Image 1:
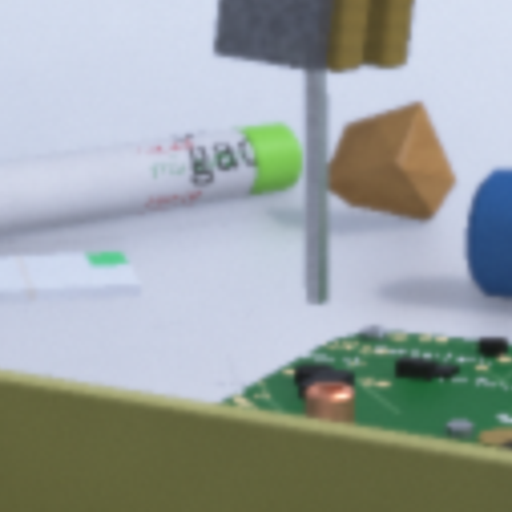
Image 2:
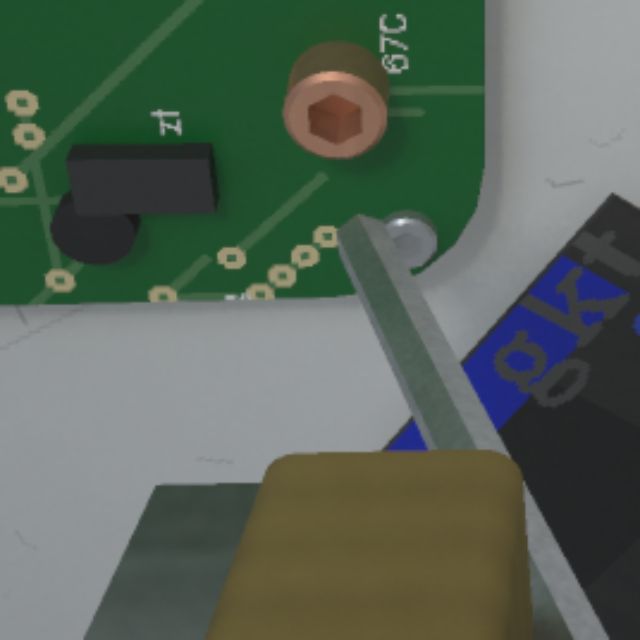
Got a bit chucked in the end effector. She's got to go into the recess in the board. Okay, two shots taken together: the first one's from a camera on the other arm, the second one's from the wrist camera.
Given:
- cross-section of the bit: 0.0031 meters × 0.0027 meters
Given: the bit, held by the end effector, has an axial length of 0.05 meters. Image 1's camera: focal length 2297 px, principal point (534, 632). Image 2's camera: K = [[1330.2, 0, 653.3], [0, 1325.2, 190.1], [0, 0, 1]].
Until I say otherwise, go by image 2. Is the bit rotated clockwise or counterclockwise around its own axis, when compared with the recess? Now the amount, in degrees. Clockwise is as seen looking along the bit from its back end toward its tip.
4 degrees counterclockwise
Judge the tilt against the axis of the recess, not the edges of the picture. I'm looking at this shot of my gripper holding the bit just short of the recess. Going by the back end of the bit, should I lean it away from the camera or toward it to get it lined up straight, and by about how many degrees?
Away from the camera, 10°
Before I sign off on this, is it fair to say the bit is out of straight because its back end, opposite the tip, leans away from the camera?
No
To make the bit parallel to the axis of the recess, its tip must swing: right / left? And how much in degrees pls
14 degrees right
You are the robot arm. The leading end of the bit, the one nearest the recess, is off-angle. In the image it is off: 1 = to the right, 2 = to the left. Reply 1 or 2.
2
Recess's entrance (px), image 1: (329, 389)
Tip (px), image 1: (316, 300)
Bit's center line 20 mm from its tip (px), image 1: (315, 157)
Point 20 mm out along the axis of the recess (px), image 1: (327, 236)
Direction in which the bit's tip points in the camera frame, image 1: [-0.05, 0.77, 0.63]
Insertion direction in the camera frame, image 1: [-0.02, 0.93, 0.38]
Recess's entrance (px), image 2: (335, 119)
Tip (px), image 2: (360, 236)
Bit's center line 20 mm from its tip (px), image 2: (457, 431)
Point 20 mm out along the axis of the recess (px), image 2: (309, 313)
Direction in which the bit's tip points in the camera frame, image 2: [-0.40, -0.40, 0.83]
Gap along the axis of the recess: 12.1 mm
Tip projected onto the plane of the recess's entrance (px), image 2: (369, 128)
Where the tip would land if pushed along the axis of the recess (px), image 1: (318, 393)
